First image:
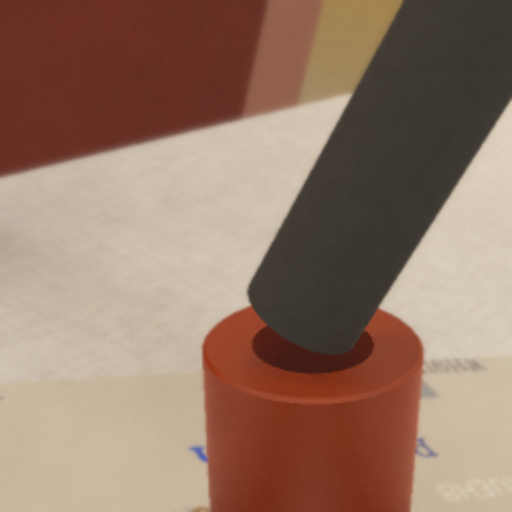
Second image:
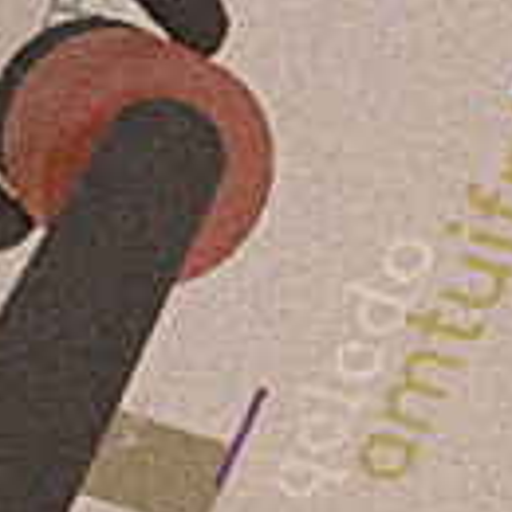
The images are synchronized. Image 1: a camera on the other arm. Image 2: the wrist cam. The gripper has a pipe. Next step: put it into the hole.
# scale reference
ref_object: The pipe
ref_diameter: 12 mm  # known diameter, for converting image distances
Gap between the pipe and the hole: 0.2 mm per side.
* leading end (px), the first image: (302, 314)
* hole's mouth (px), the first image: (312, 343)
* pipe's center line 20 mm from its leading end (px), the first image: (406, 138)
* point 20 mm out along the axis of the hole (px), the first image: (316, 148)
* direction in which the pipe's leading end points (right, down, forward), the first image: [-0.45, 0.68, 0.58]
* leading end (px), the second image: (161, 158)
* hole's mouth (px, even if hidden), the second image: (155, 173)
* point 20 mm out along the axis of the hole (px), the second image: (200, 208)
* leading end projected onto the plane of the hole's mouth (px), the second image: (152, 152)
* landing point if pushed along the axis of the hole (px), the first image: (301, 351)
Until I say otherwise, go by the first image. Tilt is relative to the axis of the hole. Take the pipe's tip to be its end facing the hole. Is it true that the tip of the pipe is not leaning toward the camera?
Yes
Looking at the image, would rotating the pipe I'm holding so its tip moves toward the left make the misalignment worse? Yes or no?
Yes
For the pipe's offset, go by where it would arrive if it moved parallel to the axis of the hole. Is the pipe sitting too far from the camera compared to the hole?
No
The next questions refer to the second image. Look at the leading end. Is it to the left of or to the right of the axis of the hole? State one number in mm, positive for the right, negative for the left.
0
